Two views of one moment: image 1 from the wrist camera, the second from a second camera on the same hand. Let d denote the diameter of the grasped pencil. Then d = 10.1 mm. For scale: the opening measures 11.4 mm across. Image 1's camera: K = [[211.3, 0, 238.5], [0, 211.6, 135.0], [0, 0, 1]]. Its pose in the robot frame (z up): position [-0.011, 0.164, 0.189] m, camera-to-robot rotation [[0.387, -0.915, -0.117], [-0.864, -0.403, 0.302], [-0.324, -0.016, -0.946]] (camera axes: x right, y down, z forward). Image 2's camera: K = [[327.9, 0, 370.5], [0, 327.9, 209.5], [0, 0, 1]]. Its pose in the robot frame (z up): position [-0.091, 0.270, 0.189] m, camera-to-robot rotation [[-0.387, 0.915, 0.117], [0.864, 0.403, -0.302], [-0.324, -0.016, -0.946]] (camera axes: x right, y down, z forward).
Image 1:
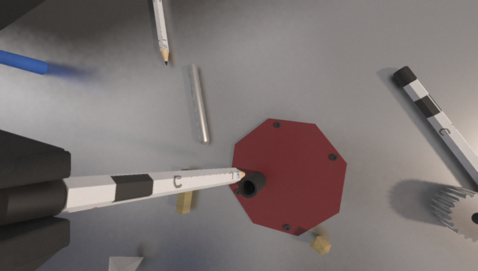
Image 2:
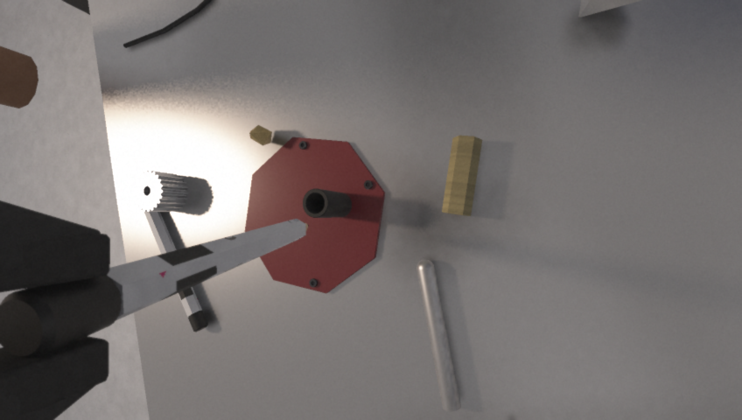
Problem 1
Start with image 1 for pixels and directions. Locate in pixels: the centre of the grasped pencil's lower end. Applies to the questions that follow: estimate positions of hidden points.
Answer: (245, 174)
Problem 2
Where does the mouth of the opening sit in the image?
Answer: (247, 187)
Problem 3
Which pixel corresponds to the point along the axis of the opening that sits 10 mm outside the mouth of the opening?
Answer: (243, 191)
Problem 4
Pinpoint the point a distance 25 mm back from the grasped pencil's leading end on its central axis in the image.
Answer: (227, 176)
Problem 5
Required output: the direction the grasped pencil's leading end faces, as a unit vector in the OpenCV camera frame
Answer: [0.49, 0.10, 0.86]
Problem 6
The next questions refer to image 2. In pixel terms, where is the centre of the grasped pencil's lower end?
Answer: (307, 225)
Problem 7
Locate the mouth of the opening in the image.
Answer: (315, 203)
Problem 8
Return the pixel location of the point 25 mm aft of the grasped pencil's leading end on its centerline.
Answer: (288, 232)
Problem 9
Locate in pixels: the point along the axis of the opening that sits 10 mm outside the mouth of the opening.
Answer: (305, 202)
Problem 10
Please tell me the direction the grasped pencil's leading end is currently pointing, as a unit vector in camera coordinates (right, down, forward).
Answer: [0.14, -0.07, 0.99]
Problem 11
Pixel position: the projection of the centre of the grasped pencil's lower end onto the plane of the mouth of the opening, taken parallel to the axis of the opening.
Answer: (314, 225)
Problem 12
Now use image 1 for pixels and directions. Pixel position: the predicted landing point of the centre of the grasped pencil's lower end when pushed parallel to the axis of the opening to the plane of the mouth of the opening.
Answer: (248, 172)
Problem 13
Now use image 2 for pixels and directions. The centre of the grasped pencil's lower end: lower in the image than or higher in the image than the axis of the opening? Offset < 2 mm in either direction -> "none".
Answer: lower
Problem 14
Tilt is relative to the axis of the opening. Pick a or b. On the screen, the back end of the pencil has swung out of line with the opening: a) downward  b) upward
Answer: a
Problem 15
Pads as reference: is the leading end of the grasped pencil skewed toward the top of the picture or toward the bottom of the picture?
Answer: up
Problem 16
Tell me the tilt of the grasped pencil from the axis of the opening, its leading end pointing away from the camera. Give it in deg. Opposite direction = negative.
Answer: 11
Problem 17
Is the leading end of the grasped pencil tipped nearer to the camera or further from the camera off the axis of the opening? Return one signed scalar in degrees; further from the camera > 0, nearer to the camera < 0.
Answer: 11
